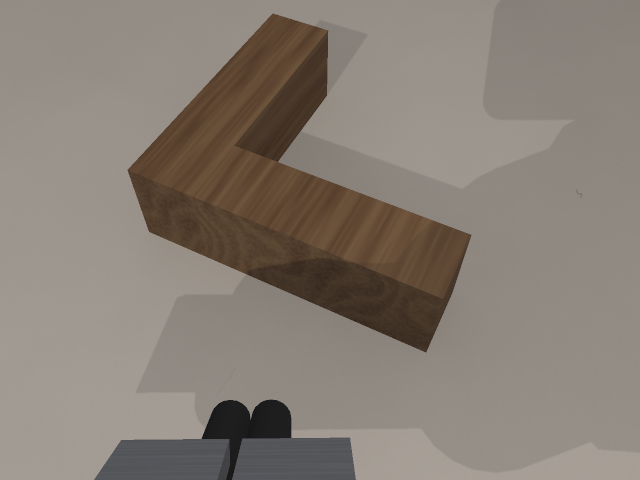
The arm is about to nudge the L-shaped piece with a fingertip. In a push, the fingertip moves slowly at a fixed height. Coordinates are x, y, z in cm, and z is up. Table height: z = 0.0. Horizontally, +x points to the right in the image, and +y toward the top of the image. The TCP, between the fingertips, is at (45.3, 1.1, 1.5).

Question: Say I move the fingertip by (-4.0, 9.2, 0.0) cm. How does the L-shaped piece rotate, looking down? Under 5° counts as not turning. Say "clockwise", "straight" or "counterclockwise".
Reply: clockwise
